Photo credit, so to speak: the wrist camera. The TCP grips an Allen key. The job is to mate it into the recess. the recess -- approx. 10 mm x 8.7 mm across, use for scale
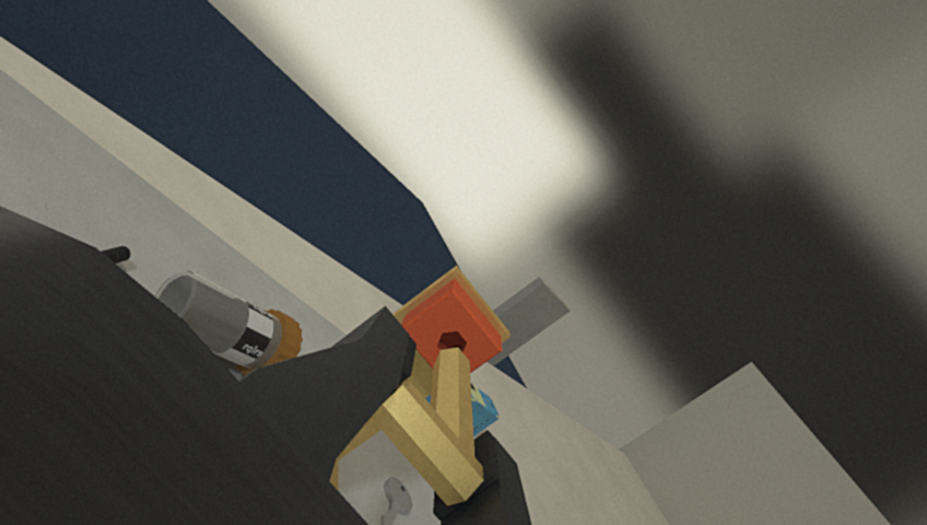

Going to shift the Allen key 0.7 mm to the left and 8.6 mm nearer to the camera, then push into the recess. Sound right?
No. That move goes the wrong way. Tilt the Allen key's back end 2.6 deg to the left, pivoting on its tip. Move the Allen key 0.7 mm to the left and 8.6 mm further from the camera. Then guide it straight in.
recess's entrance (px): (451, 344)
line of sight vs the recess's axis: 20.2 deg
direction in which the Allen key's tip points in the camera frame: [0.00, -0.20, 0.98]
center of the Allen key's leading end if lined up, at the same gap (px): (444, 392)
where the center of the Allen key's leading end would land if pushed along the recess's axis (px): (457, 319)
